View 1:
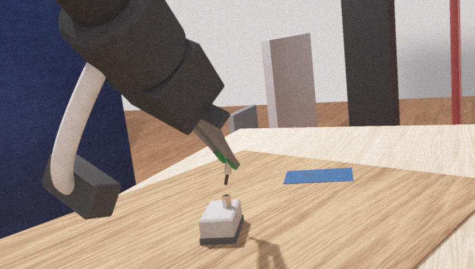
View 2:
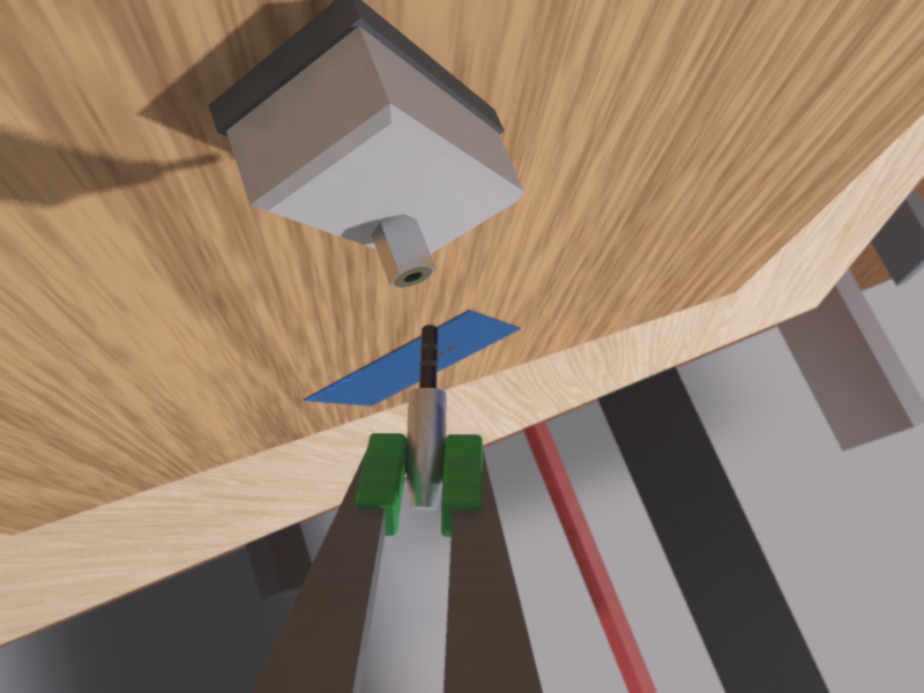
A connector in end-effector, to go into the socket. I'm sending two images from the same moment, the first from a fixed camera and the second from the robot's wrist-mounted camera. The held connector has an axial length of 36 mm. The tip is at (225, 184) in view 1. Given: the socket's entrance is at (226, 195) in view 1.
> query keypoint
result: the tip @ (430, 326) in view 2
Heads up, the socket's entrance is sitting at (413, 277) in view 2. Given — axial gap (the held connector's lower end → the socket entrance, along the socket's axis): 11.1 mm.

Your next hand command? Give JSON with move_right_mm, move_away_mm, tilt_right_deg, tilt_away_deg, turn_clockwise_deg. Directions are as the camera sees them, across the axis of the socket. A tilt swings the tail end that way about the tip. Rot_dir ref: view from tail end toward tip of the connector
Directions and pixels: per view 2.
{"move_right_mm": 0.3, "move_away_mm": -0.7, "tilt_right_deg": 21, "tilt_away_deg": 4, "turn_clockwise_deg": 0}
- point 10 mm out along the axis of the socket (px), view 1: (225, 185)
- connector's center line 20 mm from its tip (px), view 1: (228, 167)
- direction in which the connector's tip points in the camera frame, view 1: [-0.16, 0.88, 0.45]
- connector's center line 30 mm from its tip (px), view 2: (425, 474)
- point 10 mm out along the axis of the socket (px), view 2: (429, 320)
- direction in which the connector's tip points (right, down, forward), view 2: [0.02, -0.94, 0.33]
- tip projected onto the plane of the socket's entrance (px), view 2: (412, 278)
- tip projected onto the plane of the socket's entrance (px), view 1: (226, 195)
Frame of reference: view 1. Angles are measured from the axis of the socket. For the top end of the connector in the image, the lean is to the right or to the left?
right
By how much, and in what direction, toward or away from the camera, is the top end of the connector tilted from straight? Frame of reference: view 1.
16° toward the camera
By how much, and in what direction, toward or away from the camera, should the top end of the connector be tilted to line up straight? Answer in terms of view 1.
16° away from the camera
